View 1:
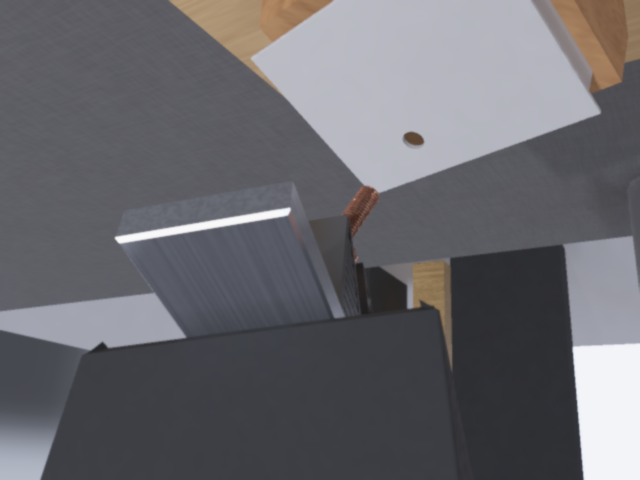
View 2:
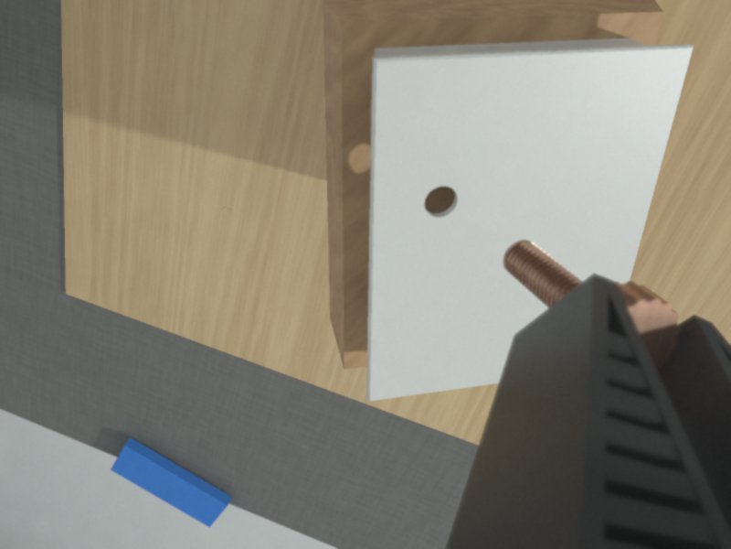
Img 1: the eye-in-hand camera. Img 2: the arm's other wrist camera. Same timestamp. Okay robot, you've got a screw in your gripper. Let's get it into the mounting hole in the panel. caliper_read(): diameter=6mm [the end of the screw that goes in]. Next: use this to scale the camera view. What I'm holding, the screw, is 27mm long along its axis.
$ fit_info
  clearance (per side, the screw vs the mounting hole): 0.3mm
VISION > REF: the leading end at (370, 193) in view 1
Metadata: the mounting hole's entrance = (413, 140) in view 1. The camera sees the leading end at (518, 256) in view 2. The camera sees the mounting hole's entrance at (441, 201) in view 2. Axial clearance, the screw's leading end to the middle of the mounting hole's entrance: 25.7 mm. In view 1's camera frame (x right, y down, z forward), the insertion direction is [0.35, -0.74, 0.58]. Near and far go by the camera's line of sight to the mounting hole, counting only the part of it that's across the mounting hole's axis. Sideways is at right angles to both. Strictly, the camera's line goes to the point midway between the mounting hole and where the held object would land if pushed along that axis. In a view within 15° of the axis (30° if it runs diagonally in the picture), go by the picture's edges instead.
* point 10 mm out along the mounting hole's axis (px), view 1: (403, 163)
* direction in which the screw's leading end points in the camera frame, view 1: [0.48, -0.66, 0.58]
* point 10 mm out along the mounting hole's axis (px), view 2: (458, 226)
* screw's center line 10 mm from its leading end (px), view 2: (555, 286)
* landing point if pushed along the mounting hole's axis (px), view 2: (464, 187)
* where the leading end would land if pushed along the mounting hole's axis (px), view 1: (397, 132)
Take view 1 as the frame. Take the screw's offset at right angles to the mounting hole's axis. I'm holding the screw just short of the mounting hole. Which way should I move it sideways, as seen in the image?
Right.
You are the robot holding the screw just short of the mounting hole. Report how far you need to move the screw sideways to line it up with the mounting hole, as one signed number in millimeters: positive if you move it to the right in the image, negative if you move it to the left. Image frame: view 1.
+5.2 mm
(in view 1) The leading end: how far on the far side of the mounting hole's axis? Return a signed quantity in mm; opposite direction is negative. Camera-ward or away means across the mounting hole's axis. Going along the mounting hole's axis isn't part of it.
-0.4
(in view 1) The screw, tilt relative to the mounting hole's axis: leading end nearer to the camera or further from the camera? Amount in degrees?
1° further
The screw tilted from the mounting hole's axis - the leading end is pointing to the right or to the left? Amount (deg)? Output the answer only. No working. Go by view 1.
8° right
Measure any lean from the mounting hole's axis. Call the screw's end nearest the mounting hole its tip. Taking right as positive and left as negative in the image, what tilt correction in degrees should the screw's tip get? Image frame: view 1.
-8°
